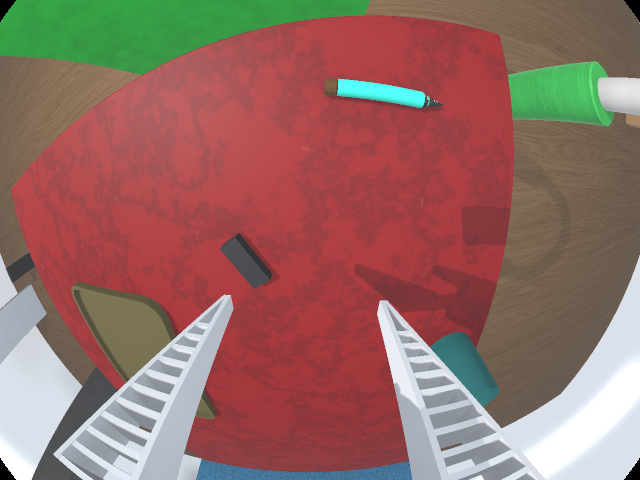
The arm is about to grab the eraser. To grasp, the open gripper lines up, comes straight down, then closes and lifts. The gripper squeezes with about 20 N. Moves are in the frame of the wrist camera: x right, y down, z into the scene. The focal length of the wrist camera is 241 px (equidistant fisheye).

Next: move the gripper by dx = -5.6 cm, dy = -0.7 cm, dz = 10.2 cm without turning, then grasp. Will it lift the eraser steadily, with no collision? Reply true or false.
true
